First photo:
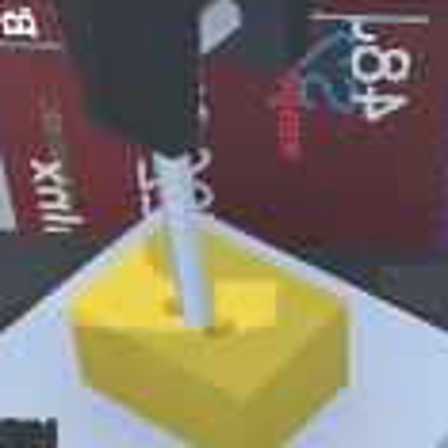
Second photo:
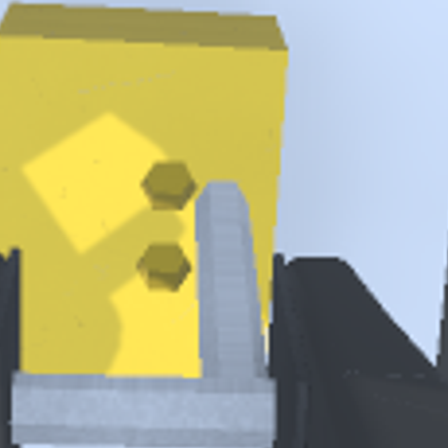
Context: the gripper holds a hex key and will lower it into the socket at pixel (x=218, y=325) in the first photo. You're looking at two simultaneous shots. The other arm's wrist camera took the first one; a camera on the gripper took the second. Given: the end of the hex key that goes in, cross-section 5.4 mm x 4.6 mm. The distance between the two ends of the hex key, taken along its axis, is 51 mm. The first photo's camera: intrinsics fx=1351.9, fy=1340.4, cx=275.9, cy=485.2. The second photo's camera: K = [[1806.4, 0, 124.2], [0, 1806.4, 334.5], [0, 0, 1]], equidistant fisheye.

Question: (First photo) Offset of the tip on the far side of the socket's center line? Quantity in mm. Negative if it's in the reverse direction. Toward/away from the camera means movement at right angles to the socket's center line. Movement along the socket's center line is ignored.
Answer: -4
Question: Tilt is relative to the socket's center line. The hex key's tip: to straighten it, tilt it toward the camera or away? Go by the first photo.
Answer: Away, by 2.6°.
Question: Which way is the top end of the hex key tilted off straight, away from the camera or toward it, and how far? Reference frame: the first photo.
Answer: Away from the camera, 2.6 degrees
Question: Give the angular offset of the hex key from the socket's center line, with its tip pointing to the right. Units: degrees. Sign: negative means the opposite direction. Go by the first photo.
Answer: 2.5
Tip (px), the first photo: (197, 319)
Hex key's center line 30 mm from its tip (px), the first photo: (173, 171)
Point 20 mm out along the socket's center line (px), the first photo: (210, 237)
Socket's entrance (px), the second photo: (168, 186)
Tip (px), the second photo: (221, 202)
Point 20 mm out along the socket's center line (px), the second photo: (169, 243)
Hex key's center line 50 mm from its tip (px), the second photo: (238, 426)
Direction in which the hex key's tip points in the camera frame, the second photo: [0.02, -0.40, 0.92]
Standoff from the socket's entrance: 6 mm
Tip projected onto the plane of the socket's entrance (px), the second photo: (219, 187)
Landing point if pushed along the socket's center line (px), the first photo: (199, 343)
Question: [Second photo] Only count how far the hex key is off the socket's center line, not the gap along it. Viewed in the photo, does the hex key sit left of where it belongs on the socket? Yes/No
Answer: No
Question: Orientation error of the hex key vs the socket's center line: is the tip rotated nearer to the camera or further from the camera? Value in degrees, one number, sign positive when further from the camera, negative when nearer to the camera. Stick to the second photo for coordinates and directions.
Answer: -3.5
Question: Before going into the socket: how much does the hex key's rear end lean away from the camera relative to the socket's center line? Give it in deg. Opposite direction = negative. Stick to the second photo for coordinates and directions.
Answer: 3.5
